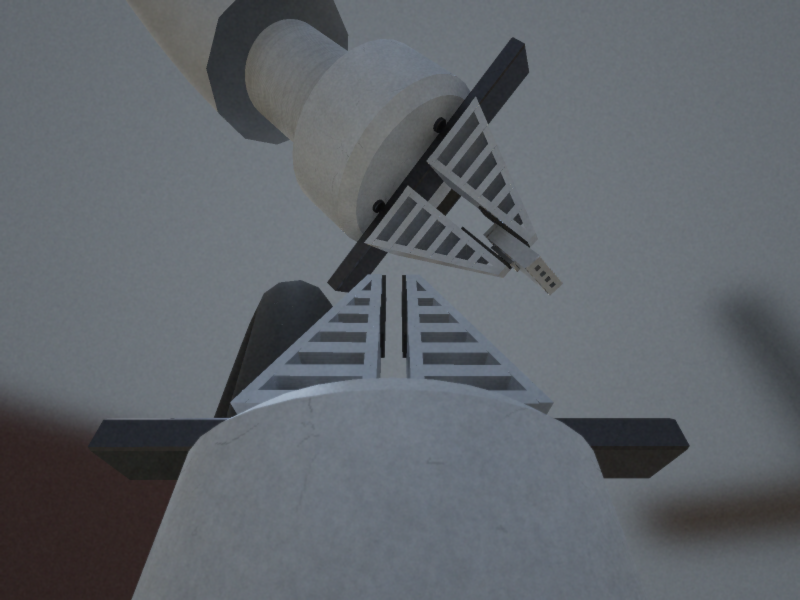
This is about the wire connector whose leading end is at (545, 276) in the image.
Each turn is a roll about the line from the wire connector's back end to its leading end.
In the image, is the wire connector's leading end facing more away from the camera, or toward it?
Toward
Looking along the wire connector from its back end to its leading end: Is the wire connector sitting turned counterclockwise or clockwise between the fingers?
Counterclockwise
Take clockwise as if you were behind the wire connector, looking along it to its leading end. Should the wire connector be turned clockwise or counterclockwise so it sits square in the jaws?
Clockwise
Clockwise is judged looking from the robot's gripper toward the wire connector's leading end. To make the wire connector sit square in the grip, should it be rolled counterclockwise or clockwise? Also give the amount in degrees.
Clockwise, 5°
